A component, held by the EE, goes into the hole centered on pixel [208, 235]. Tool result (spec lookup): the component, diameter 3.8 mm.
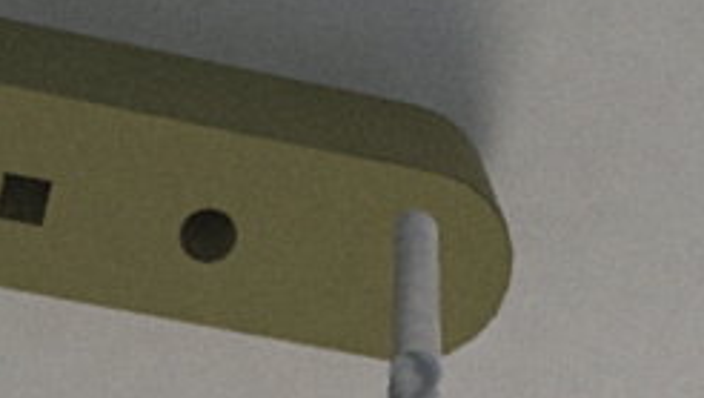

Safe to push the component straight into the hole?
Not yet. Tilt the component's tail end 6° right, pivoting on its leading end. Shift the component 18.1 mm left and 5.6 mm farther from the camera. Then push it straight in.
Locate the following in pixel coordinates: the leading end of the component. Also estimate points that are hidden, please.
(415, 229)
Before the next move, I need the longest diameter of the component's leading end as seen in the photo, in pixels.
45 px
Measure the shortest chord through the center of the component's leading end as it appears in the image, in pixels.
42 px
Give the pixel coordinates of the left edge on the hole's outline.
(179, 239)
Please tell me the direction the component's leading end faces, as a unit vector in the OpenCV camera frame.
[0.00, -0.19, 0.98]
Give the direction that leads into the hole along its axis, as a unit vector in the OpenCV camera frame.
[-0.10, -0.18, 0.98]
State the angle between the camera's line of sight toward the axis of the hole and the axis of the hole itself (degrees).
23°
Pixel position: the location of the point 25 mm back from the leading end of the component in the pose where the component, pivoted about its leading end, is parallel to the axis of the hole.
(451, 368)
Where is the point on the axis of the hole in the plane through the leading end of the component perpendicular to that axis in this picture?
(206, 321)
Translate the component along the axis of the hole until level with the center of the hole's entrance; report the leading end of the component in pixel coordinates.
(395, 153)
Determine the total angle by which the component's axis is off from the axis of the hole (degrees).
6°
